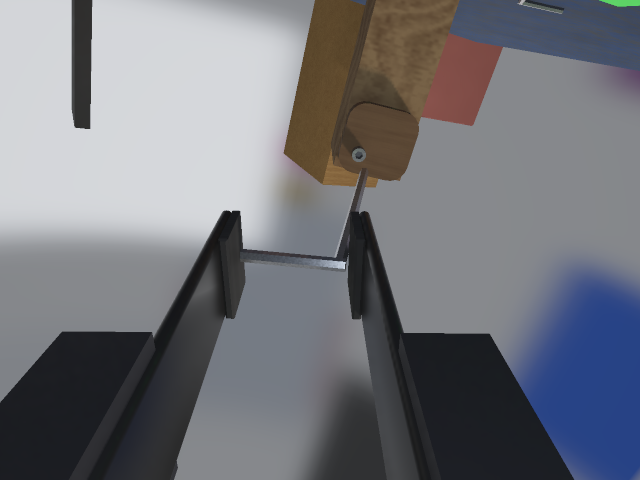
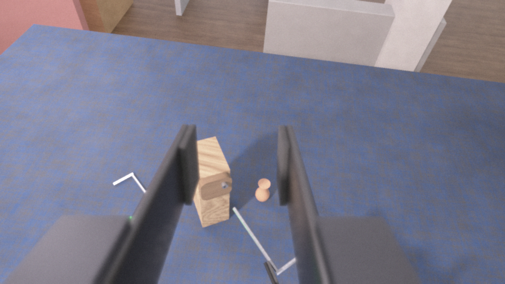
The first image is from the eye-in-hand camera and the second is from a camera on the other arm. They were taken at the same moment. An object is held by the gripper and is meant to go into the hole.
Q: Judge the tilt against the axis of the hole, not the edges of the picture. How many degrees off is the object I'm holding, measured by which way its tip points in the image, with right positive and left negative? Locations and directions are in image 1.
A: 10°
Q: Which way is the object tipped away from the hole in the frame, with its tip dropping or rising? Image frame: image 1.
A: rising
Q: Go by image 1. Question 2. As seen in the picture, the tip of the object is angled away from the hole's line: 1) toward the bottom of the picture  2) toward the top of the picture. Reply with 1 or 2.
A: 2
